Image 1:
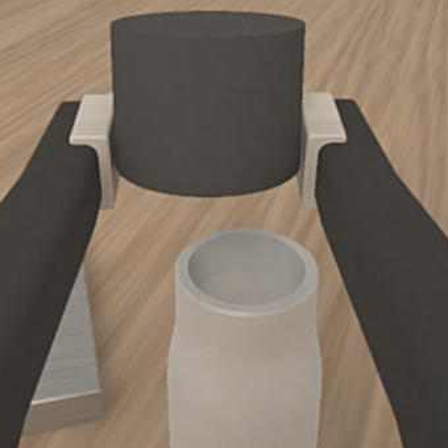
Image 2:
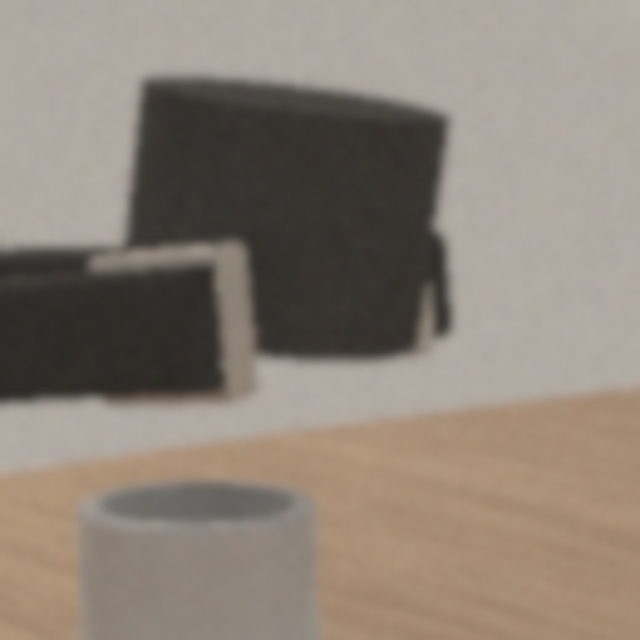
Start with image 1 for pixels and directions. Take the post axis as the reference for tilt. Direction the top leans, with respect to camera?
Away from the camera.

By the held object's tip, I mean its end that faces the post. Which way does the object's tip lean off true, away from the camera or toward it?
Toward

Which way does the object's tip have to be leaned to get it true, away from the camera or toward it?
Away

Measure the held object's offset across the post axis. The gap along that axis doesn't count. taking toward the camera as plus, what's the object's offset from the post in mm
-4.8 mm

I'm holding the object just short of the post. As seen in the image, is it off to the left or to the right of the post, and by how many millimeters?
To the left, 7.4 mm
